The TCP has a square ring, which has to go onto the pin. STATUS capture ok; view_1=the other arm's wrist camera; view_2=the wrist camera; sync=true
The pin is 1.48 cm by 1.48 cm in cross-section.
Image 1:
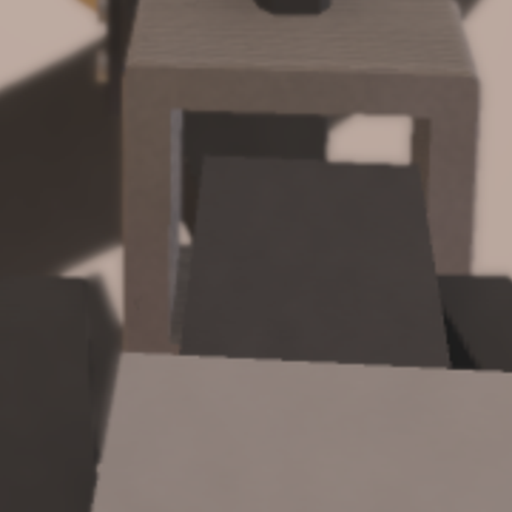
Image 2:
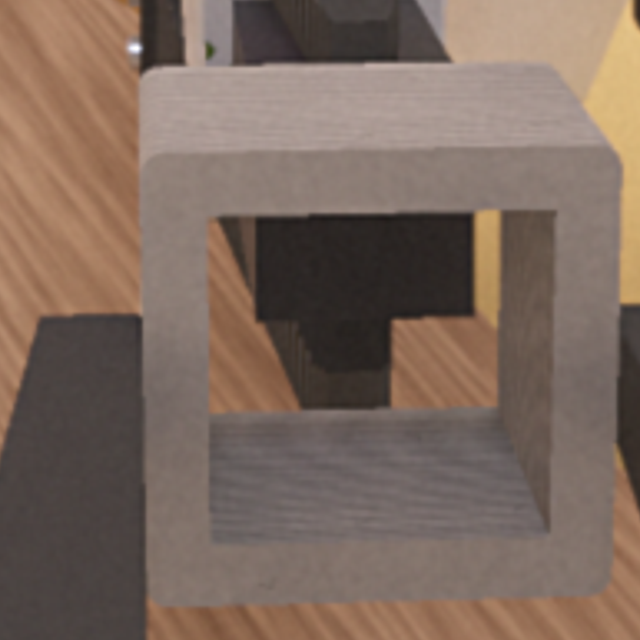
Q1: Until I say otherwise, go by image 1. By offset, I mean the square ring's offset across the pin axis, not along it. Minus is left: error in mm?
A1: -0.8 mm
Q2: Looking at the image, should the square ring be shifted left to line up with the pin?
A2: No
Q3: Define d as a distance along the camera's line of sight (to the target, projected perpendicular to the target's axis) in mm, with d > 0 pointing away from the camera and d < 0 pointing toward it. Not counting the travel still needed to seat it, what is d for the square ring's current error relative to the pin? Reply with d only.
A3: 1.9
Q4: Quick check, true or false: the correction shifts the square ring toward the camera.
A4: True
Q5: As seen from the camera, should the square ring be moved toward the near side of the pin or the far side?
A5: near
